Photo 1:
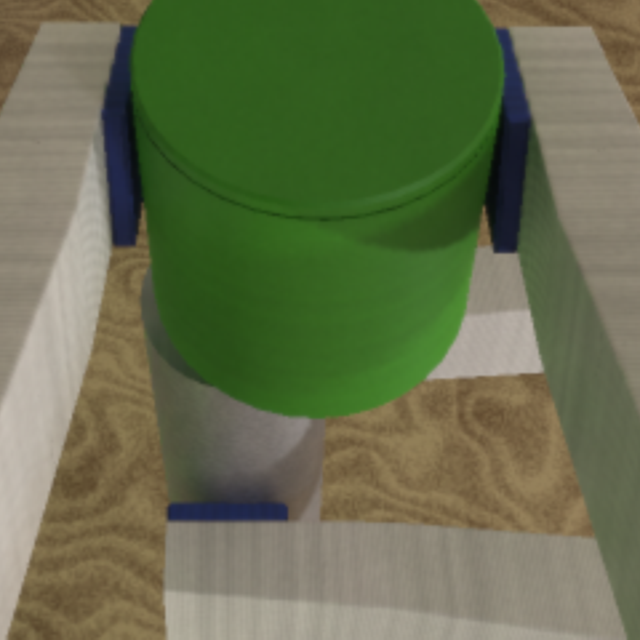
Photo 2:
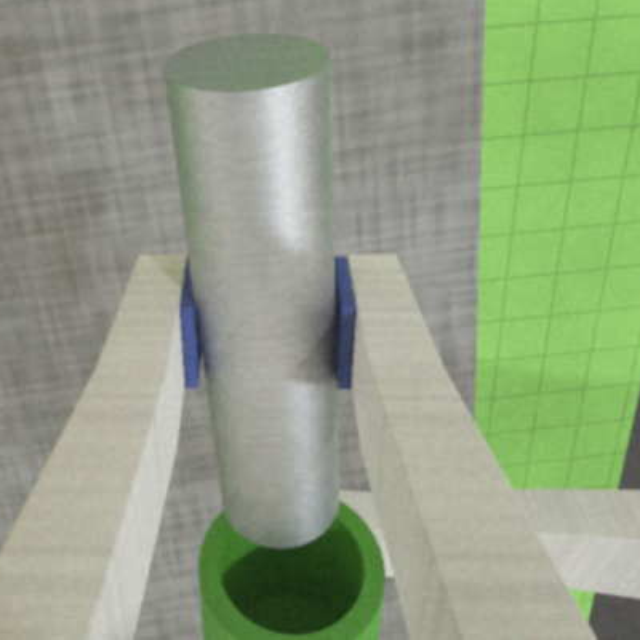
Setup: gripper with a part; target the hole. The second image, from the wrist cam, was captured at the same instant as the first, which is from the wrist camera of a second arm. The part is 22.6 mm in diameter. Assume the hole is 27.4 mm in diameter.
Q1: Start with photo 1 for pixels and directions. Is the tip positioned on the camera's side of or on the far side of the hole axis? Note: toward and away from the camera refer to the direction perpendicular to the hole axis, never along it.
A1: far side
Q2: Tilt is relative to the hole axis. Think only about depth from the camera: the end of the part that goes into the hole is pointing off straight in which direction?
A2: Toward the camera
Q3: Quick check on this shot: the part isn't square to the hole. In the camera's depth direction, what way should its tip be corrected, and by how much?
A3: Away from the camera, 4°
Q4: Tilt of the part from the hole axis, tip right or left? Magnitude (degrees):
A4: 0 degrees
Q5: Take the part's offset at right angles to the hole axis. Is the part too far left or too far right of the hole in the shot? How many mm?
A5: Left, 8 mm
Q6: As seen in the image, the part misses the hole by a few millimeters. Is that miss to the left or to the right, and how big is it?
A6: To the left, 8 mm
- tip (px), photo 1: (236, 296)
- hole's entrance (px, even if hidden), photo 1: (309, 267)
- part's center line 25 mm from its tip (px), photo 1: (240, 392)
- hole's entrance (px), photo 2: (291, 562)
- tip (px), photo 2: (280, 495)
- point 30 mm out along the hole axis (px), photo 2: (293, 452)
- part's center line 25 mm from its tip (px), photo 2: (272, 401)
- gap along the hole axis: 8 mm
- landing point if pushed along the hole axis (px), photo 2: (280, 523)
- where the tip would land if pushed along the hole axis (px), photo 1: (234, 254)
